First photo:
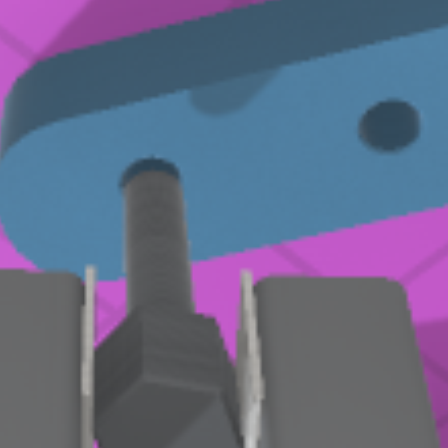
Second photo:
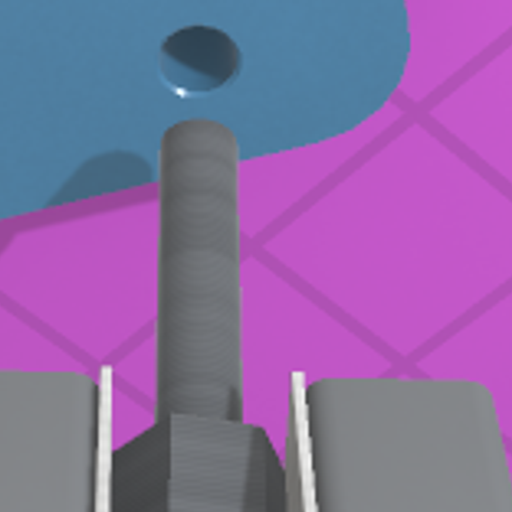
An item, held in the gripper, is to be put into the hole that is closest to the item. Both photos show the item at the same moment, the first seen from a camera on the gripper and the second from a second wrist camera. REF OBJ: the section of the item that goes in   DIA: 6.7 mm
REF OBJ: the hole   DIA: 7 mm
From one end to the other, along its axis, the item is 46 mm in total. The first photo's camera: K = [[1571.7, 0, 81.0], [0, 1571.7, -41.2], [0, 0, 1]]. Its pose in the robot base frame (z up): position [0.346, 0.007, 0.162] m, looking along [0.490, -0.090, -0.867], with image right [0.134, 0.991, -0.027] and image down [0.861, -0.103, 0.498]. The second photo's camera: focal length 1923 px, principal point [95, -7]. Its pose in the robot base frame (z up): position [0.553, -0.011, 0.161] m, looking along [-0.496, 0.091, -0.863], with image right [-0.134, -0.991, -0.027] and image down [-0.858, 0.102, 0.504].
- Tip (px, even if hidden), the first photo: [153, 193]
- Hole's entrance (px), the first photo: [152, 183]
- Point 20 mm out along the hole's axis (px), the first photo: [154, 300]
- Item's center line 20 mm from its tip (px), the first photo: [159, 285]
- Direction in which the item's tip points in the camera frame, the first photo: [0.01, -0.32, 0.95]
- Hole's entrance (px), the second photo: [197, 61]
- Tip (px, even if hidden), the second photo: [198, 139]
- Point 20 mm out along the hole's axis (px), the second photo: [202, 193]
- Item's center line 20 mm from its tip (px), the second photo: [198, 317]
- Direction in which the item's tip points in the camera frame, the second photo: [0.04, -0.66, 0.75]
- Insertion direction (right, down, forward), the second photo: [0.03, -0.50, 0.86]
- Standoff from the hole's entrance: 6.7 mm
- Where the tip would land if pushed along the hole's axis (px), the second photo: [197, 97]
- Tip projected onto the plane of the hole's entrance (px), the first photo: [152, 157]

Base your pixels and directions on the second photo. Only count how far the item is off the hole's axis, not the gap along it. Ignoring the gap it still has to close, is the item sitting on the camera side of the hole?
No

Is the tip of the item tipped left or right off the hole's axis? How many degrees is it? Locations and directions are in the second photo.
1.3° right

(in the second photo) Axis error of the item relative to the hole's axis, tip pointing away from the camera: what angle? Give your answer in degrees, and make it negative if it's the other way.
-11.1

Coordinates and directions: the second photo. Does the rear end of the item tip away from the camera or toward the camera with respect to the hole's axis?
Away
